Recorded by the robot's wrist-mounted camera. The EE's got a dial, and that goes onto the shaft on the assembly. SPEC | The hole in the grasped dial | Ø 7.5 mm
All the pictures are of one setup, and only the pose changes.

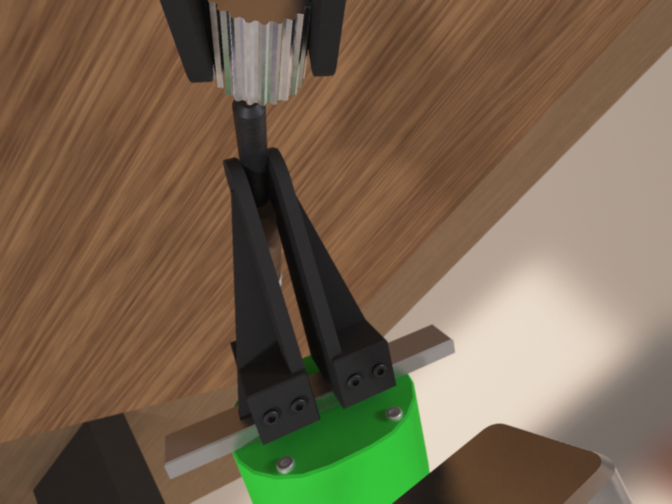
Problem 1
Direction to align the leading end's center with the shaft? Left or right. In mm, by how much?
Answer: Left, 2.4 mm
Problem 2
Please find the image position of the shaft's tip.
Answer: (248,100)
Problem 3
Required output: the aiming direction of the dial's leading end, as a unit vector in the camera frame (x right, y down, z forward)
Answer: [-0.17, 0.42, 0.89]

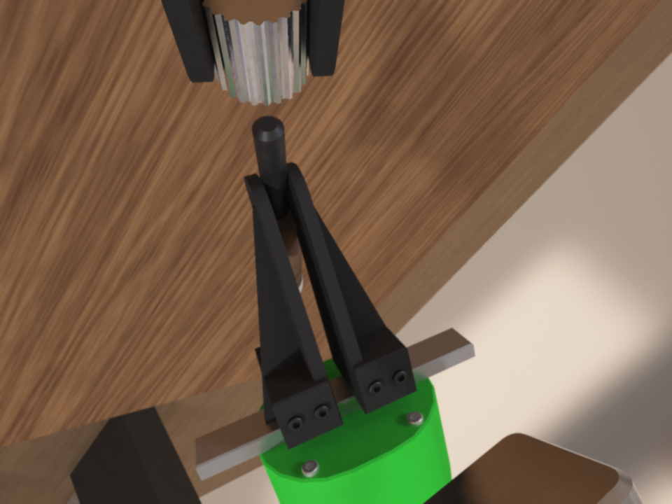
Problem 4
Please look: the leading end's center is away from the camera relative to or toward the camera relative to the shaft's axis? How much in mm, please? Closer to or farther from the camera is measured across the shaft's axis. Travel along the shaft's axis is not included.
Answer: Away, 3.4 mm
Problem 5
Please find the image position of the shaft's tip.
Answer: (267,124)
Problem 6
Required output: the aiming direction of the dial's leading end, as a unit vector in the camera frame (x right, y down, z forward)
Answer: [-0.07, 0.40, 0.91]

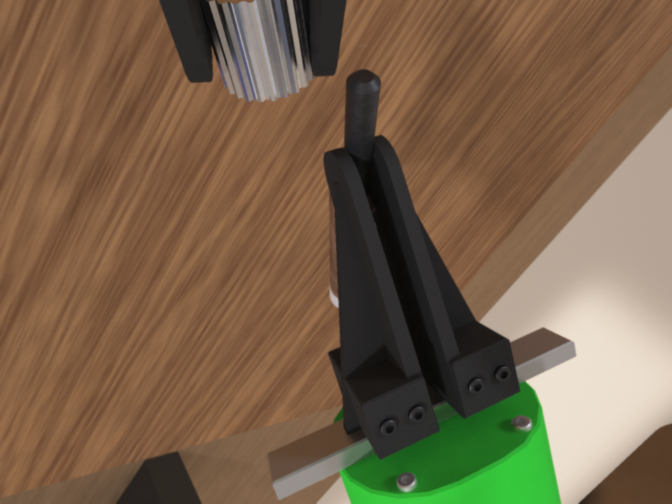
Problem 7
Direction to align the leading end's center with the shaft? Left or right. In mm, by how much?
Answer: Right, 18.7 mm
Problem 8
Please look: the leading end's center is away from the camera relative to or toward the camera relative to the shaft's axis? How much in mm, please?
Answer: Toward, 0.7 mm
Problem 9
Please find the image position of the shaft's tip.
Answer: (363,76)
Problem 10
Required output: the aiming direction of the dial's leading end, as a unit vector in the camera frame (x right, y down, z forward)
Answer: [0.09, 0.59, 0.80]
